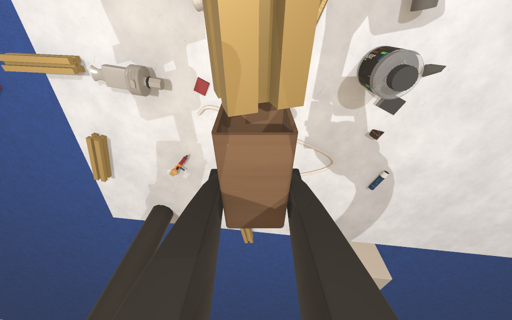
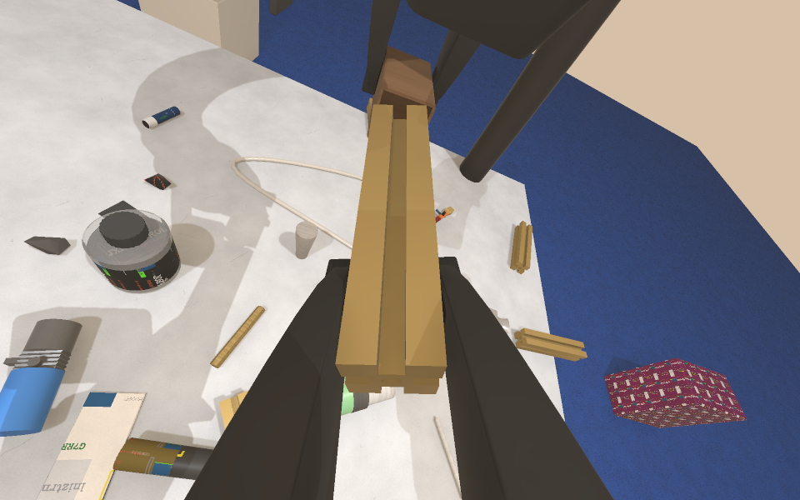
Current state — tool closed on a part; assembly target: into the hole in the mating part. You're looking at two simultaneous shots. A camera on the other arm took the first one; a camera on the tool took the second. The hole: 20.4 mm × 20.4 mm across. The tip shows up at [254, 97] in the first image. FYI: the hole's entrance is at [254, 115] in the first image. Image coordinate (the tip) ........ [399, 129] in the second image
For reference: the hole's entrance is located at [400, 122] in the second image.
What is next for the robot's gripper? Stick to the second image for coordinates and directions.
Turn the part 19.0 deg clockwise, as seen from its tail end. Then push it straight in.
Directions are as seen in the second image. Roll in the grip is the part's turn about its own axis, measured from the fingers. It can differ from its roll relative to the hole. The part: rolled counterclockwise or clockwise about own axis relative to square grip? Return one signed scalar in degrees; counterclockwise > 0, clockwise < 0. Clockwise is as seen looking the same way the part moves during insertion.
0.0
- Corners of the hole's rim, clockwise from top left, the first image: [225, 103], [284, 102], [293, 132], [215, 132]
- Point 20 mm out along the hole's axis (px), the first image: [254, 38]
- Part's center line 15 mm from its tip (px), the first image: [254, 35]
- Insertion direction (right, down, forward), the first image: [0.00, 0.79, 0.61]
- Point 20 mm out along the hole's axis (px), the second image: [399, 150]
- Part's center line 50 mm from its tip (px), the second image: [396, 219]
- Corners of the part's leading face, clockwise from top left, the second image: [373, 104], [426, 105], [423, 152], [376, 151]
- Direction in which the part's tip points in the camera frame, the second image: [0.02, -0.78, 0.62]
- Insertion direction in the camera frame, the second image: [0.02, -0.78, 0.62]
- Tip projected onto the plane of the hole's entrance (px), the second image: [400, 122]
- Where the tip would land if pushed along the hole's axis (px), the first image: [254, 115]
